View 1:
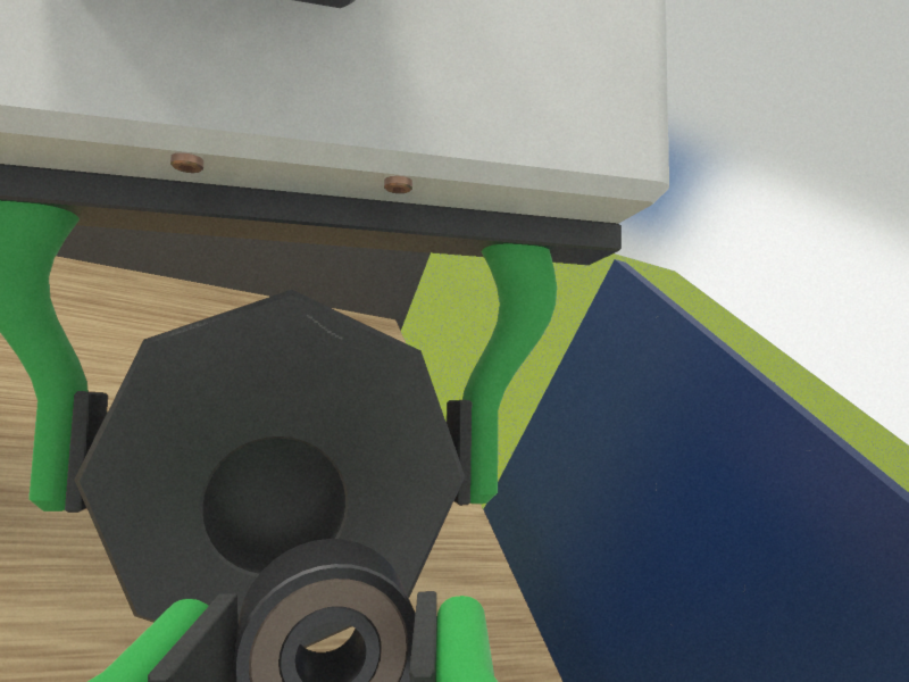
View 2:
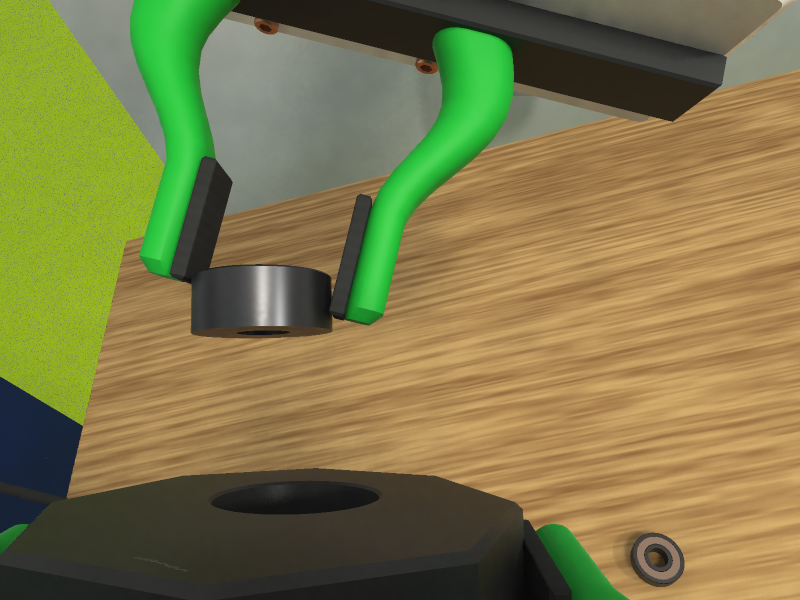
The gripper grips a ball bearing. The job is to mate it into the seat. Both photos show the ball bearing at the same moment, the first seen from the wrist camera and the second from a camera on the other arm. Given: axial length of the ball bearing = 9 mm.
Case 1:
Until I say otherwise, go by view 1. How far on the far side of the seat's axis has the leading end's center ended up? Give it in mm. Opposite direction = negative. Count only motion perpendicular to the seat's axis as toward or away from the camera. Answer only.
8.4
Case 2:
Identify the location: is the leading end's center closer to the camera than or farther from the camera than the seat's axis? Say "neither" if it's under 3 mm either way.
Farther
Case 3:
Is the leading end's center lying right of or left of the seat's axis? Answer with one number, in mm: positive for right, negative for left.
7.2
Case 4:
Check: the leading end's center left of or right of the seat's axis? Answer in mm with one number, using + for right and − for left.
7.2
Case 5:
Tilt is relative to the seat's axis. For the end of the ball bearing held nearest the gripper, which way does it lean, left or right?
right
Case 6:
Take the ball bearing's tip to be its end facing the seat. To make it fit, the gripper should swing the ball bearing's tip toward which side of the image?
Right
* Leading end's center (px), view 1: (325, 620)
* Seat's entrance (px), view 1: (275, 507)
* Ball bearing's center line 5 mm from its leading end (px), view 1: (328, 639)
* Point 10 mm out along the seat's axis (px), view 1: (273, 527)
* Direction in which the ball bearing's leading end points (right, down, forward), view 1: [-0.27, -0.04, 0.96]
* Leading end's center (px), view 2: (263, 332)
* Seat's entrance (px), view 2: (297, 495)
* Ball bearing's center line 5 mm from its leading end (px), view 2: (263, 302)
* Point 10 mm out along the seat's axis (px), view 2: (299, 423)
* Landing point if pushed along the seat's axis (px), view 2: (258, 485)
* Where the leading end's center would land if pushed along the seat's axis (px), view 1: (319, 552)
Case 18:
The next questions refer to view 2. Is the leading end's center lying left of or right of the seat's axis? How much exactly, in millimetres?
5.8 mm left
